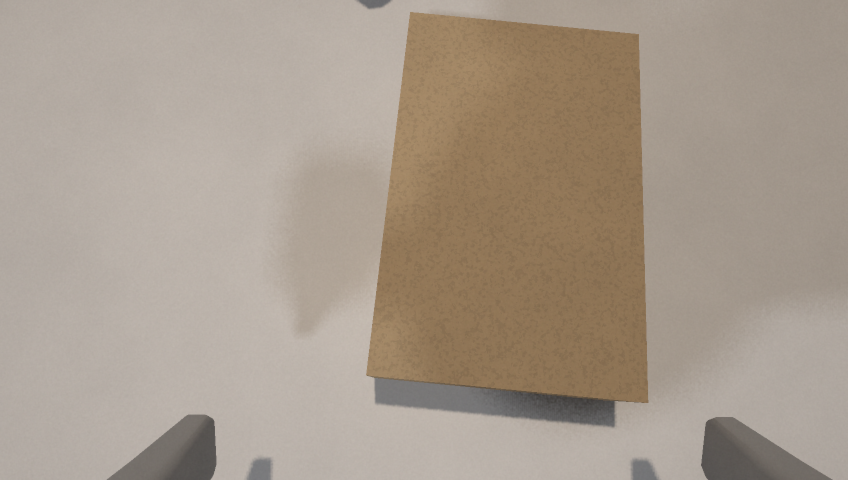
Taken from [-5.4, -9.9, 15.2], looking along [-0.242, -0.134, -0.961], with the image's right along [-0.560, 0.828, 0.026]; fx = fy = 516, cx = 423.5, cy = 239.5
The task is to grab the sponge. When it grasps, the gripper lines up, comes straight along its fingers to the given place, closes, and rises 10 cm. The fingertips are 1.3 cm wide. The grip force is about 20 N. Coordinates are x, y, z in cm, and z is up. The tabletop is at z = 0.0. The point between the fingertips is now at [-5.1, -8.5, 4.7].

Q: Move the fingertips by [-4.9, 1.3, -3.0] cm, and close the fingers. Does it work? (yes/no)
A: no

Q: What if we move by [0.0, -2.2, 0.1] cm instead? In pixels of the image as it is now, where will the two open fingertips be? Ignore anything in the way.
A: [125, 375] and [606, 378]
